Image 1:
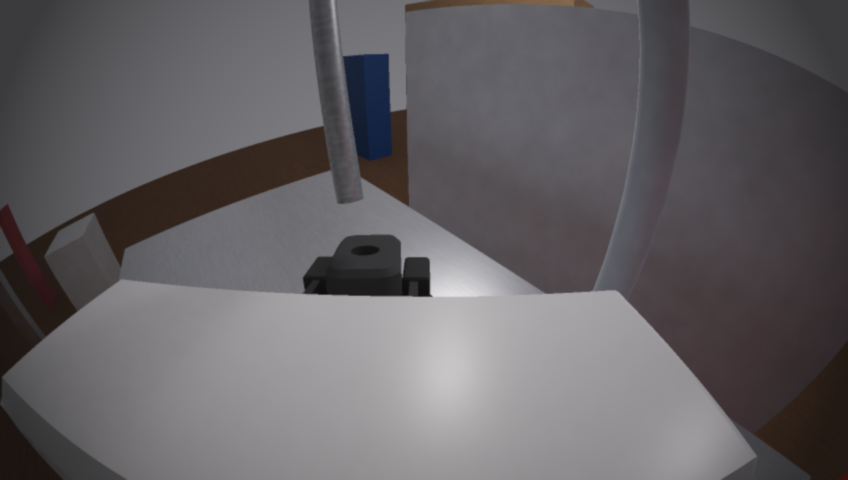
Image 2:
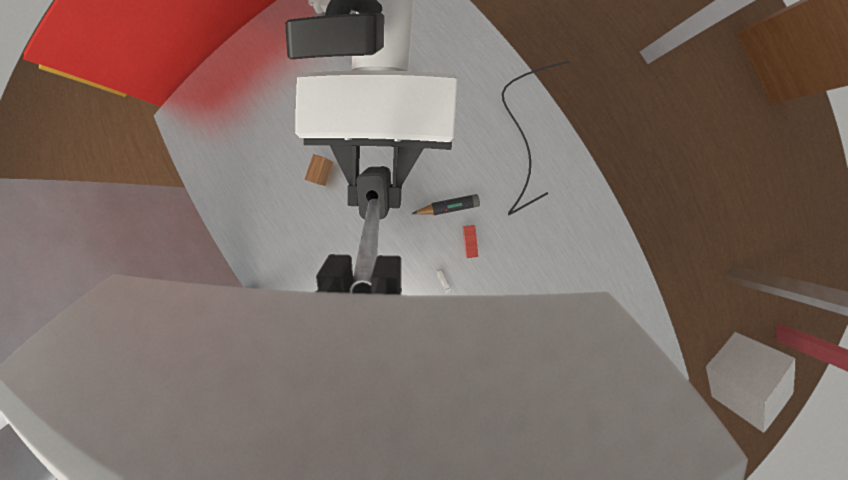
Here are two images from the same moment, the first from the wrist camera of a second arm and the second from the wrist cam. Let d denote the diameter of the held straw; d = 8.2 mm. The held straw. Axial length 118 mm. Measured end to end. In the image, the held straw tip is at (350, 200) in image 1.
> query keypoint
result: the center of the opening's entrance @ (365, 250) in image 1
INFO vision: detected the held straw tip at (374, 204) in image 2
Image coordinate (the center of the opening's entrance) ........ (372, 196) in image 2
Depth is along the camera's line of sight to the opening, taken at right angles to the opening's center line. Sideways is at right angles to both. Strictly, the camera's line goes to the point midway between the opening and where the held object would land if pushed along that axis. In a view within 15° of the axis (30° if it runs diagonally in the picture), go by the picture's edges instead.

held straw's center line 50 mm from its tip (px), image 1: (326, 35)
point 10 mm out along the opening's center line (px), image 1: (363, 218)
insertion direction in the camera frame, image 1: [0.00, 0.95, 0.31]
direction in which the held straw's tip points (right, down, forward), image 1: [0.12, 0.93, 0.34]
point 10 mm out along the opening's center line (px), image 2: (369, 199)
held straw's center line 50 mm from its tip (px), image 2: (371, 227)
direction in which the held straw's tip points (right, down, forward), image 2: [-0.11, -0.34, 0.93]
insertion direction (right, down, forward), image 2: [0.01, -0.37, 0.93]
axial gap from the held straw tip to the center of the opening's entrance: 15.1 mm
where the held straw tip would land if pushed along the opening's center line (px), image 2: (377, 198)
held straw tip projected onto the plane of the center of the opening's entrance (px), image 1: (353, 248)
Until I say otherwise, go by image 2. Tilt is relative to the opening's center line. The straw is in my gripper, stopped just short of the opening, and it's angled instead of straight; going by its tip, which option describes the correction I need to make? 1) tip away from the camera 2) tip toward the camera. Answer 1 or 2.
2
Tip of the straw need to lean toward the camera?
Yes
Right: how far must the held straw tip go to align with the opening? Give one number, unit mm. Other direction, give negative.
-4.3
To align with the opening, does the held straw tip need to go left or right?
left
